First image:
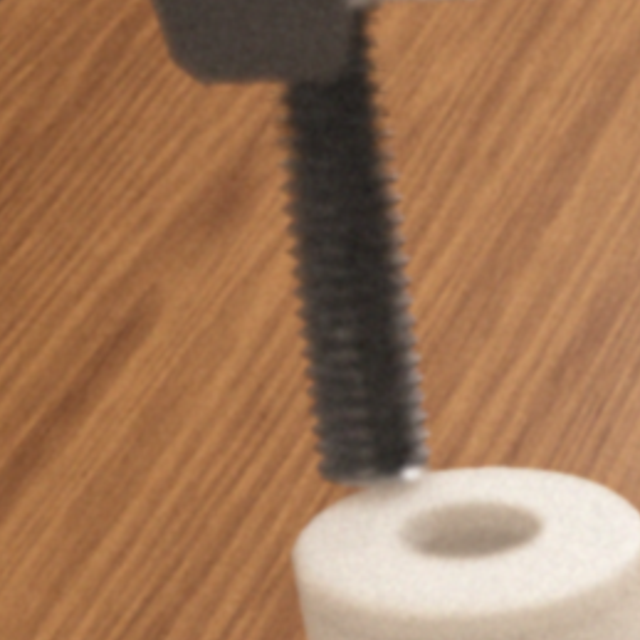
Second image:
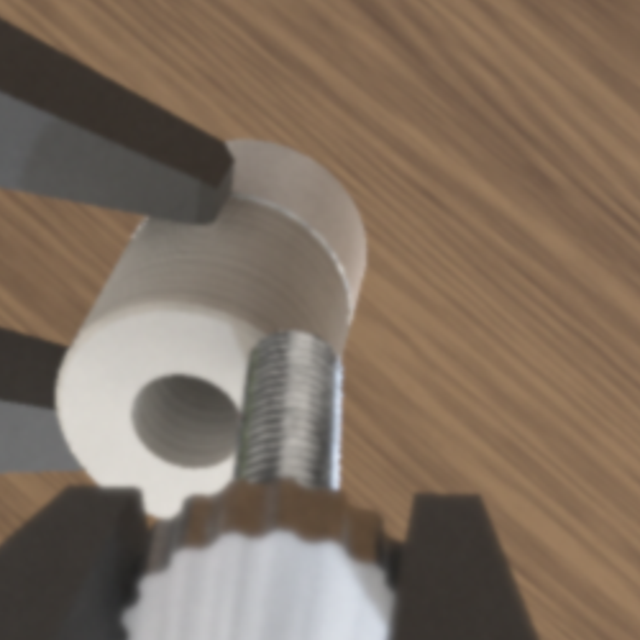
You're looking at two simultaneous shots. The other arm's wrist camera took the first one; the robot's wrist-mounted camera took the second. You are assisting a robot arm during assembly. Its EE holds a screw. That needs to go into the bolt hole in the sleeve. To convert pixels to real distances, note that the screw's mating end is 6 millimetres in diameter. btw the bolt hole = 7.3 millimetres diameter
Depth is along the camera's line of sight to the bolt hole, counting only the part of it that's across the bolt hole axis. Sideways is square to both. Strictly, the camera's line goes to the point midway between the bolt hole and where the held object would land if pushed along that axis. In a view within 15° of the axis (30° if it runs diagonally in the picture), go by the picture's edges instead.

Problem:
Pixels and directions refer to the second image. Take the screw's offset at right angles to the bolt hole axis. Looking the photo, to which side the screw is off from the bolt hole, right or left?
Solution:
Right
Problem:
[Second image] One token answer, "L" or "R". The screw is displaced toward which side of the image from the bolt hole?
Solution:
R
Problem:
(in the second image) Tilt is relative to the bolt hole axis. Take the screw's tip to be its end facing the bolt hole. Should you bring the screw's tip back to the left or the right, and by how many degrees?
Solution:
The right, 6°
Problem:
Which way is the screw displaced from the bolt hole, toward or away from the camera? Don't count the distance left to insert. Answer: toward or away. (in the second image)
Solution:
toward
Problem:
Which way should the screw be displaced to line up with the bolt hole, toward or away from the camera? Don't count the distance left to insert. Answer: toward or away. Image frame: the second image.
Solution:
away
